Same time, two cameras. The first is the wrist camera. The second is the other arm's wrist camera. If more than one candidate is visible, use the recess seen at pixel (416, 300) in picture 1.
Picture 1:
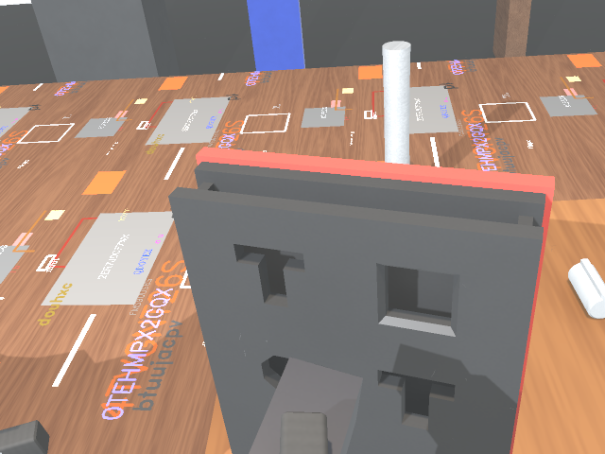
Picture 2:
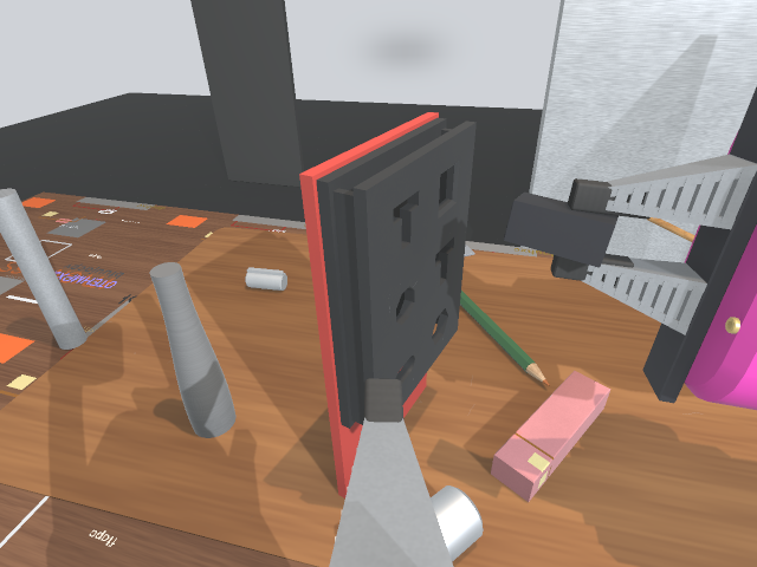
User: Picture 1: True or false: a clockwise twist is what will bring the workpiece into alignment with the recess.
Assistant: False

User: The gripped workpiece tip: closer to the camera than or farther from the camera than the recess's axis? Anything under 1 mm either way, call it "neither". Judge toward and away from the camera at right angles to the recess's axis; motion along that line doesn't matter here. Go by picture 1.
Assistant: farther

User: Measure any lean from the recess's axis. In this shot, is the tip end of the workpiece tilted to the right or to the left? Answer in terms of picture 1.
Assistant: It's tilted to the left.

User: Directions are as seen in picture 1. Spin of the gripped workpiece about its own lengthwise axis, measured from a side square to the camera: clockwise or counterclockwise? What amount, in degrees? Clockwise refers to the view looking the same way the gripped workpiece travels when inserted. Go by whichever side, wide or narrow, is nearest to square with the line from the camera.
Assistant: counterclockwise, 8°
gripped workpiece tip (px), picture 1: (324, 388)
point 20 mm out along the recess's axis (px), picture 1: (398, 363)
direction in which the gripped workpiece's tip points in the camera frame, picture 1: [0.31, -0.61, 0.73]
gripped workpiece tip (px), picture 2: (513, 215)
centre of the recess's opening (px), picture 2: (449, 189)
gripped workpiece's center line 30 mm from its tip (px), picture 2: (602, 239)
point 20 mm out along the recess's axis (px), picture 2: (497, 198)
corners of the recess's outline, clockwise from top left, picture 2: (441, 176), (458, 164), (455, 200), (439, 214)
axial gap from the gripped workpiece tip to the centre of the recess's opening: 30.4 mm
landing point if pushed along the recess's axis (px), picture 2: (435, 199)
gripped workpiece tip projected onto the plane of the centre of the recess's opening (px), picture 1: (363, 291)

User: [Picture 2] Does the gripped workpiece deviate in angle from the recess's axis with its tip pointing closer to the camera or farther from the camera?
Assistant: closer

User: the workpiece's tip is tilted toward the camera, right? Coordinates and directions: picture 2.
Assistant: yes

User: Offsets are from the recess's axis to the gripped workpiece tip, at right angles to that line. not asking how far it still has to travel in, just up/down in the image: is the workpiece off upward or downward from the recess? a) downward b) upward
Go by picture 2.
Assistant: a

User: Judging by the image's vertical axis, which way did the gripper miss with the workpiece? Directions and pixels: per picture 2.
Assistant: Down

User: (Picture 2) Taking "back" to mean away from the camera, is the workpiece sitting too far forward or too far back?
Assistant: too far forward

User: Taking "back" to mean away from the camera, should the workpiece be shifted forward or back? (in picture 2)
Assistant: back
